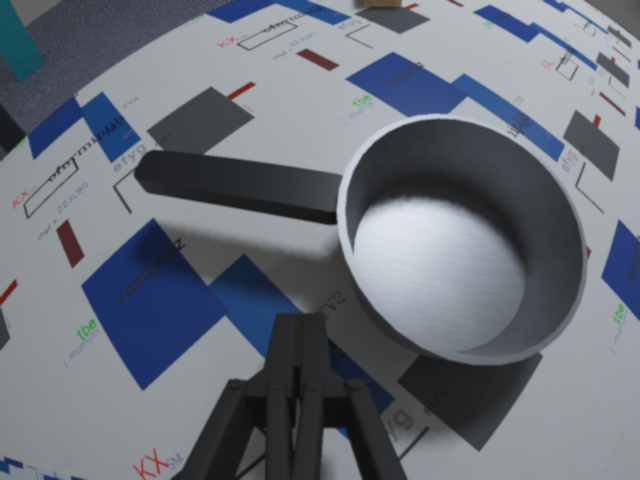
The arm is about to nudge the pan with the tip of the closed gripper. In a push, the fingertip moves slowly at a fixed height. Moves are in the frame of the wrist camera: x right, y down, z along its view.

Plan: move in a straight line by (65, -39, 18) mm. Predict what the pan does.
It slides along with almost no turn.

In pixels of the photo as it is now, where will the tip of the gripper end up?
(423, 249)
